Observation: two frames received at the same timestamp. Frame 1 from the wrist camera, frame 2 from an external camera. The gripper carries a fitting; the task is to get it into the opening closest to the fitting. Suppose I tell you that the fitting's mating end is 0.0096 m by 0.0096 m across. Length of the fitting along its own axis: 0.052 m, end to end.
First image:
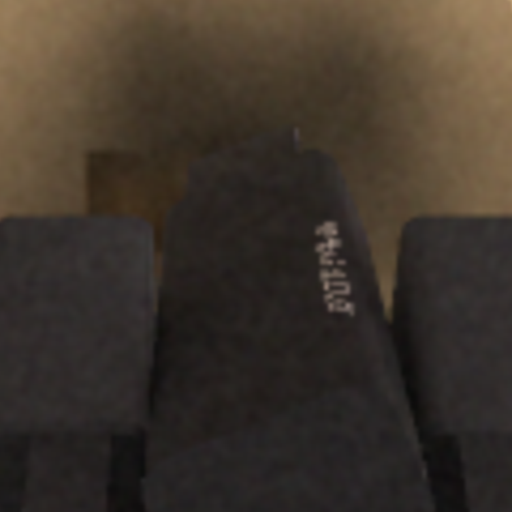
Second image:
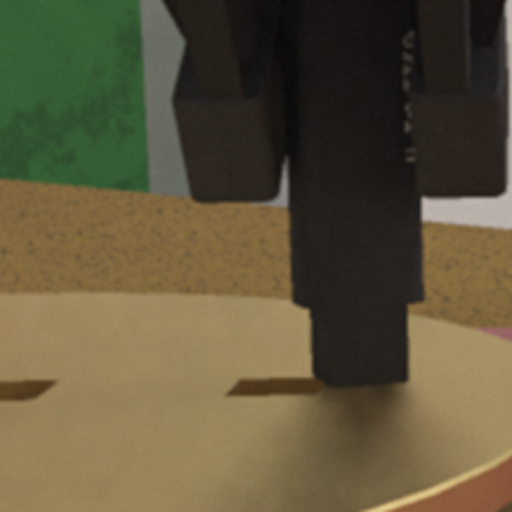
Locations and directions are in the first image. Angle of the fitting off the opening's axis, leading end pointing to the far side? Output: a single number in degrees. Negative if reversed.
+1
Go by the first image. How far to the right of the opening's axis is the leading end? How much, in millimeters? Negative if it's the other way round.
+9.8
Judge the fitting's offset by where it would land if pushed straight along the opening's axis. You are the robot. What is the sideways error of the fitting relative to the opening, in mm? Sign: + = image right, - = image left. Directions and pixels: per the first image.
+9.8 mm
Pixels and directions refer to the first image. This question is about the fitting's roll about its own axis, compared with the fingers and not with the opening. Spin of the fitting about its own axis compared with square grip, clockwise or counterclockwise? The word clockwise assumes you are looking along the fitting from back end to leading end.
counterclockwise
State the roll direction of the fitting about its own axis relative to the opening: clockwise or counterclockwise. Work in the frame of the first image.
counterclockwise
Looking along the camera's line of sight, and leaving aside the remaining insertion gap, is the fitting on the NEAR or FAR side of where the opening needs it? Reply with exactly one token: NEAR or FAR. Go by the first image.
NEAR
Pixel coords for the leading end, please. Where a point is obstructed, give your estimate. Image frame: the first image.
(261, 191)
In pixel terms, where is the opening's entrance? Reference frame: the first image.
(146, 212)
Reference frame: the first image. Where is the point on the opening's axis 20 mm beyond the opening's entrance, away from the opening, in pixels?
(136, 312)
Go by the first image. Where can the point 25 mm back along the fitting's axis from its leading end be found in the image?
(271, 309)
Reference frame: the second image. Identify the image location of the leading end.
(360, 379)
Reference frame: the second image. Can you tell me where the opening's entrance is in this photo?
(277, 386)
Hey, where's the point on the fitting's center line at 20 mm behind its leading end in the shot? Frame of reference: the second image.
(355, 215)
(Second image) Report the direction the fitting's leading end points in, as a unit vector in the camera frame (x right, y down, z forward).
[0.02, 0.99, 0.12]
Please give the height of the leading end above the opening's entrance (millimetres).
0.3
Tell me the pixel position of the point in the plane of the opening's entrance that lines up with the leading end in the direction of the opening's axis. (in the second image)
(360, 382)
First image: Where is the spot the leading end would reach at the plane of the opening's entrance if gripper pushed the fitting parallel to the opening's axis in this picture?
(261, 190)
